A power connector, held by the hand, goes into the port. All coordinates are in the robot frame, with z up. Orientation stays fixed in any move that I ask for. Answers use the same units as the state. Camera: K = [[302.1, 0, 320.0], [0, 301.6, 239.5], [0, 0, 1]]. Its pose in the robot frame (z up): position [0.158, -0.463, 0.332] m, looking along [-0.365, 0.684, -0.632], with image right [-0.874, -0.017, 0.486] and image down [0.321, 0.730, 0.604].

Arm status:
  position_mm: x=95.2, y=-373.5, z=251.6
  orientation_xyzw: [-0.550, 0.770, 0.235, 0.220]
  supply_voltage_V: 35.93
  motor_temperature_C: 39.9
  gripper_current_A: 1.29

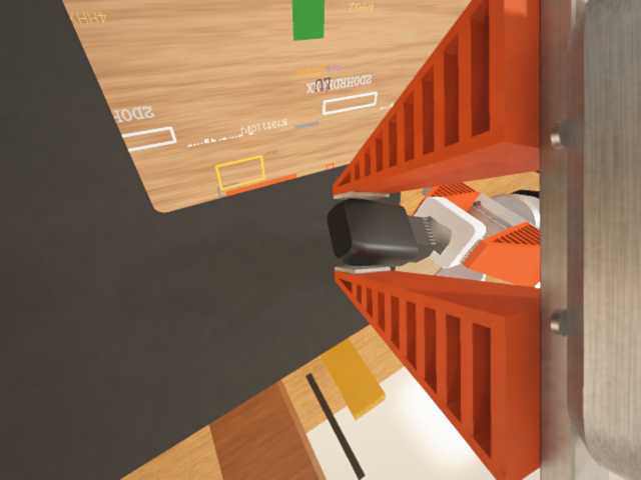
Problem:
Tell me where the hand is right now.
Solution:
x=95.2, y=-373.5, z=251.6
